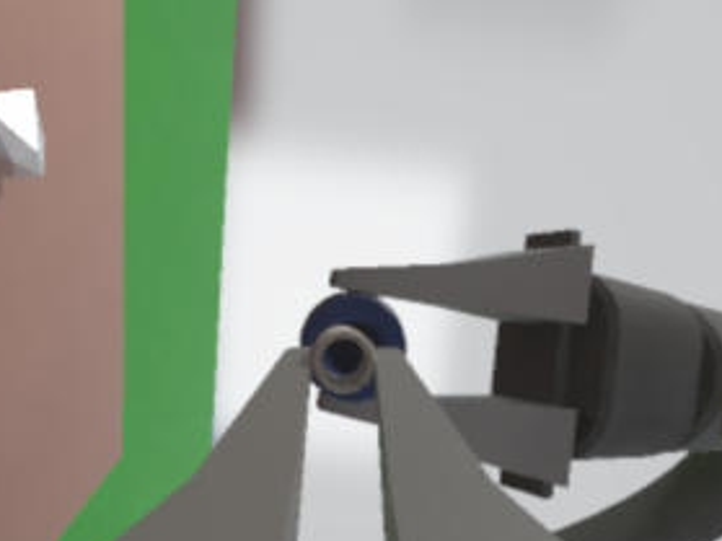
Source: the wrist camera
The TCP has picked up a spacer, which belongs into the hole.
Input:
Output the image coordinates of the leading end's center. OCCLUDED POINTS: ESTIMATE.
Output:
[341, 354]
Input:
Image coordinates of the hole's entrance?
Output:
[353, 349]
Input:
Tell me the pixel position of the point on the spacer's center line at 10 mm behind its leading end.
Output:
[343, 359]
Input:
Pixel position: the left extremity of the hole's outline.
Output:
[325, 349]
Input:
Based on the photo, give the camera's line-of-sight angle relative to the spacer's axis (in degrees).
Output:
6°
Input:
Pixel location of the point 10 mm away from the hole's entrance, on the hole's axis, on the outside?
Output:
[354, 352]
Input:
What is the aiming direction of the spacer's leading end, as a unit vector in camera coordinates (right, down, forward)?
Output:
[-0.03, -0.08, 1.00]
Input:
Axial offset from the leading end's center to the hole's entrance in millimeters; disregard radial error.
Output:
Unclear from nearly end-on: probably 2 to 16 mm. A side view would settle it.
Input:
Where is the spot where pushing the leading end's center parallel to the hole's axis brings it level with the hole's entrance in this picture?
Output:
[341, 352]
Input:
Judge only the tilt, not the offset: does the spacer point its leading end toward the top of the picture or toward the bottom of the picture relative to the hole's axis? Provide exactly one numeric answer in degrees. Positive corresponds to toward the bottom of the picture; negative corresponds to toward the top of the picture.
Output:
0
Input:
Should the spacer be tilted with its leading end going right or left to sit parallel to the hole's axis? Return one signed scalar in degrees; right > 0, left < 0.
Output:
3
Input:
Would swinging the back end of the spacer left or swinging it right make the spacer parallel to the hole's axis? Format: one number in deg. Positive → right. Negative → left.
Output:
-3
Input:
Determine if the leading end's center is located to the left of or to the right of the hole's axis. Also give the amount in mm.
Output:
Left, 3 mm
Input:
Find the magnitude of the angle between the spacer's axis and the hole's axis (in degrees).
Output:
3°
